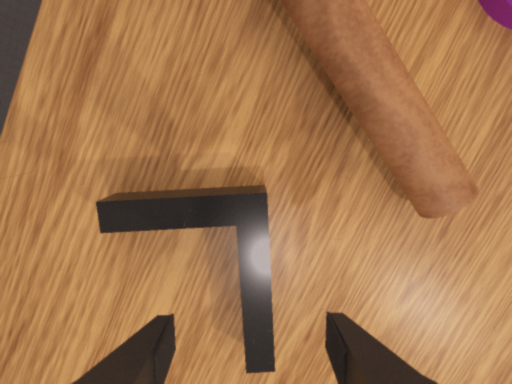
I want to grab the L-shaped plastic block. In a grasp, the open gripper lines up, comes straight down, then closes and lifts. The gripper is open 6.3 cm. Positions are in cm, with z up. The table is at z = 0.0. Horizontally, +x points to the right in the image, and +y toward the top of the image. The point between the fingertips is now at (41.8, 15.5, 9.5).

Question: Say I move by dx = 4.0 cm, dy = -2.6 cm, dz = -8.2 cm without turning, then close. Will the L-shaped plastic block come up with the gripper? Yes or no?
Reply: No
